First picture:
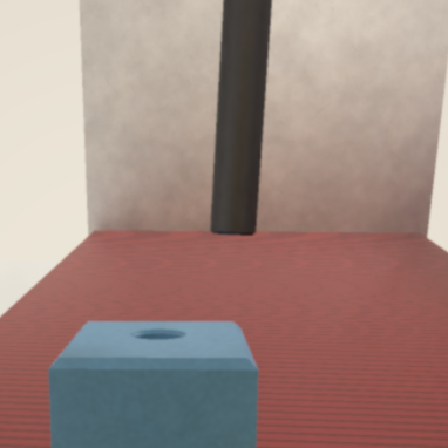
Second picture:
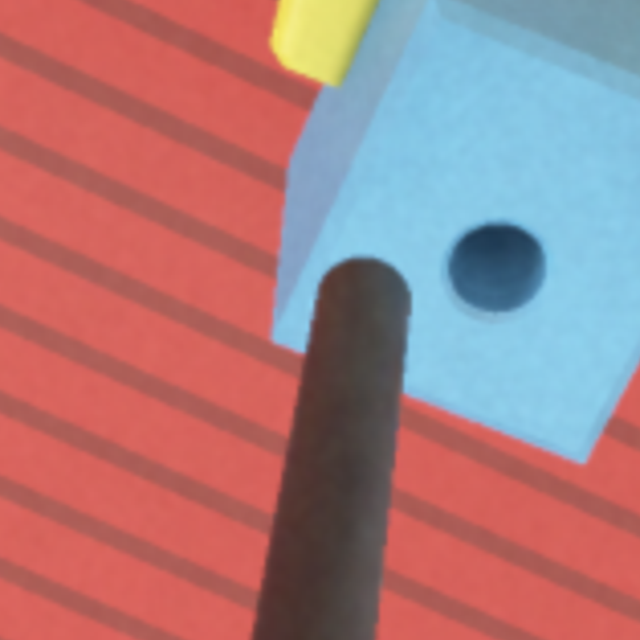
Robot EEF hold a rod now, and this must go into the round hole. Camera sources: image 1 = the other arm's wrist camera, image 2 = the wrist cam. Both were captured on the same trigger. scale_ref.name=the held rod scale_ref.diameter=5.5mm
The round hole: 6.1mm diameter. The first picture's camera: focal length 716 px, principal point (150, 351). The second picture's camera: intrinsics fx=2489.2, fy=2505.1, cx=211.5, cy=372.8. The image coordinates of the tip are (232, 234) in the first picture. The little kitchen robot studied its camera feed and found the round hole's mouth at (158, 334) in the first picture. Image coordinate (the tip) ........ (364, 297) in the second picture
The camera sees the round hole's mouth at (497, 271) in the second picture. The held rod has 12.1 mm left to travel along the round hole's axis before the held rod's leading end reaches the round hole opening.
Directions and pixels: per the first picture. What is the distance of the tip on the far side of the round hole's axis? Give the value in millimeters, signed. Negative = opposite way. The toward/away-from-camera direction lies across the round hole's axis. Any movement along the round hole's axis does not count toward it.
-0.1
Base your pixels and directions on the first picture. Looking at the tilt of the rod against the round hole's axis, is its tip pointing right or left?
left
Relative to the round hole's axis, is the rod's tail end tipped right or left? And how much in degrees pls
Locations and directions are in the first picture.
right, 2.7°
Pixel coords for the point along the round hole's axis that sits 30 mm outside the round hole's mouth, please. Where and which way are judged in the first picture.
(157, 76)
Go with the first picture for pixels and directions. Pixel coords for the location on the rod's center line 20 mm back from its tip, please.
(244, 55)
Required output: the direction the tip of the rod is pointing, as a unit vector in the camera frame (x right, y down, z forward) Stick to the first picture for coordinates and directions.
[-0.04, 0.98, 0.19]
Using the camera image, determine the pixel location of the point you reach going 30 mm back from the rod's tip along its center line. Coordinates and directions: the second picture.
(324, 567)
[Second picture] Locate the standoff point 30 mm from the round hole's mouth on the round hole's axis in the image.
(519, 513)
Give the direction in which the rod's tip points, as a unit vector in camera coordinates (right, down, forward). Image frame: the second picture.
[0.12, -0.44, 0.89]
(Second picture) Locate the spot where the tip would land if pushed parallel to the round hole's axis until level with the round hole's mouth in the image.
(366, 215)
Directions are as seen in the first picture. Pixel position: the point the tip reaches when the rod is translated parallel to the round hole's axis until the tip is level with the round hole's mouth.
(230, 334)
